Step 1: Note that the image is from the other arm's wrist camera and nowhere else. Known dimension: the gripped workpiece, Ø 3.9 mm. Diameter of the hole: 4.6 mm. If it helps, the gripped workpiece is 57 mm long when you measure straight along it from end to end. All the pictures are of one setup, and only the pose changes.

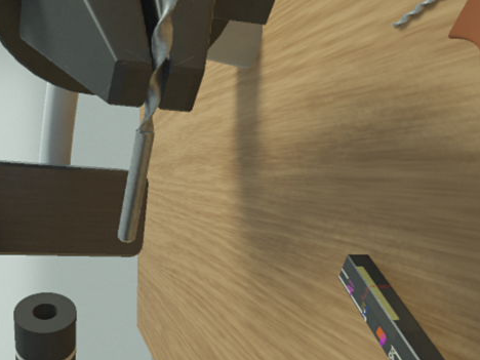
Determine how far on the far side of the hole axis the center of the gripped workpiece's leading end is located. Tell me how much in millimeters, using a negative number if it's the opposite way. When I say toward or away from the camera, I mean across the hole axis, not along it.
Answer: 25.3
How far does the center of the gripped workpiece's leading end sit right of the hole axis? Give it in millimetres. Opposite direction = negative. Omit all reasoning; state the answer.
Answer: 15.6
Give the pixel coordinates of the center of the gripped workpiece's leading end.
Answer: [126, 238]

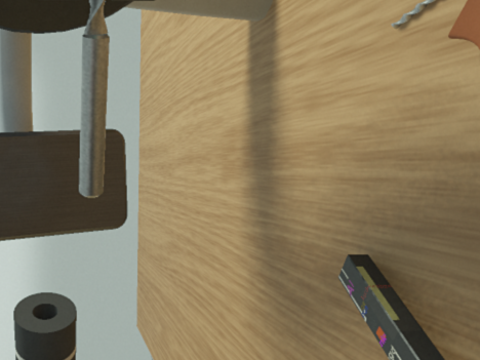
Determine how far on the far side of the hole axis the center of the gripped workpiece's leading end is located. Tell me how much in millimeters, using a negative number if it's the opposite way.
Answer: 1.6
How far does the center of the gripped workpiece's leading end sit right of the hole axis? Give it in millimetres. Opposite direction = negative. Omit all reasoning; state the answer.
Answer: 7.7
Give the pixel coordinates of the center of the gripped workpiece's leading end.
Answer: [91, 193]

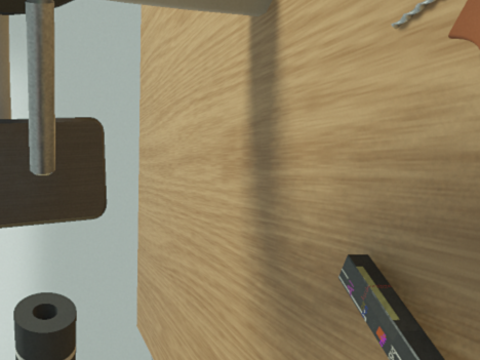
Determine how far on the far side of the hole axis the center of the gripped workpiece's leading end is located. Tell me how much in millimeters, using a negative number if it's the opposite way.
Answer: 0.0
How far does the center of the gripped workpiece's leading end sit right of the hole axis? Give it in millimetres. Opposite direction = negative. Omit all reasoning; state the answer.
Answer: 0.0
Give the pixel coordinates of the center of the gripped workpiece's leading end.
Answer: [42, 171]

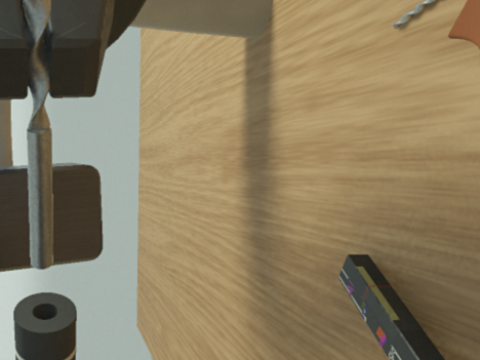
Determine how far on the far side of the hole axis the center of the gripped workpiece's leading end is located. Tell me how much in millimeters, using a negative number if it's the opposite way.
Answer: 2.5
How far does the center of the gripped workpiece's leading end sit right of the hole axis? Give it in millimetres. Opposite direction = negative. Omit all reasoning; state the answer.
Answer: -0.4
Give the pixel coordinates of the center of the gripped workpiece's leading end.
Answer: [41, 264]

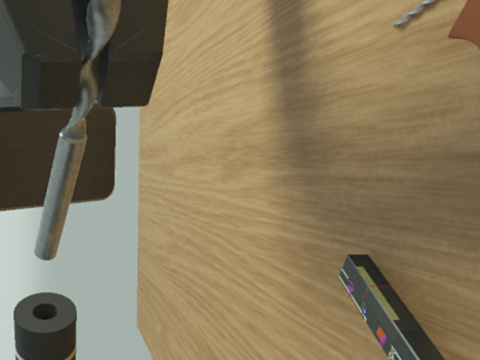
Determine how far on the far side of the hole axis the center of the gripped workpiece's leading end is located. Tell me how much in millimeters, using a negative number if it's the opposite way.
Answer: 1.2
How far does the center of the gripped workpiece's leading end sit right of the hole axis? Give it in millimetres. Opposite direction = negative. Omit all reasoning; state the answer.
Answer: 0.1
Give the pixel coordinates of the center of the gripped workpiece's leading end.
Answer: [45, 253]

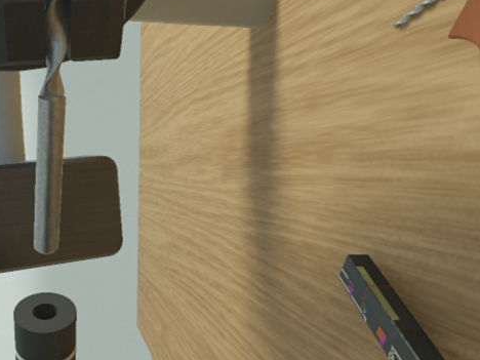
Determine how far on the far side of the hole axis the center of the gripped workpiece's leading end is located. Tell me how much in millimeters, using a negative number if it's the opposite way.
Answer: -3.2
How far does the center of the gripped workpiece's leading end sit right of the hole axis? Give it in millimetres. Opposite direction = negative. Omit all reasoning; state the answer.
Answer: 0.3
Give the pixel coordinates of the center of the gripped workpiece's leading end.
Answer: [46, 248]

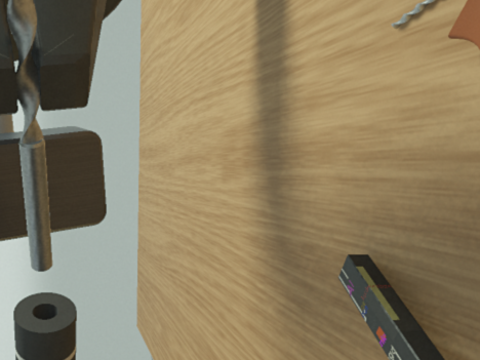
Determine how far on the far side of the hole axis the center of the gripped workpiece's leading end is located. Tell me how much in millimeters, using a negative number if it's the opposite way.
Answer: 3.9
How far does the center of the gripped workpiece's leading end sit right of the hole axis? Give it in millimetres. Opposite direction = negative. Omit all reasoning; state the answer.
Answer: -0.4
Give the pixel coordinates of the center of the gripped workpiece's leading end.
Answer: [41, 266]

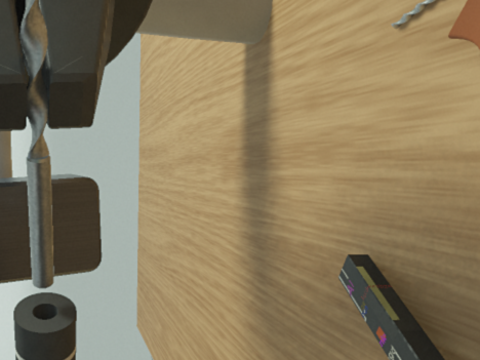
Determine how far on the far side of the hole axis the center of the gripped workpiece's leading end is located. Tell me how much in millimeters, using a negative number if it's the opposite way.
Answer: 3.5
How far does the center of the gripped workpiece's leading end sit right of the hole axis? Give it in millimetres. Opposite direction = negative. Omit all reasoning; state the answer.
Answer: -0.3
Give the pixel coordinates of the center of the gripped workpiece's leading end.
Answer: [43, 283]
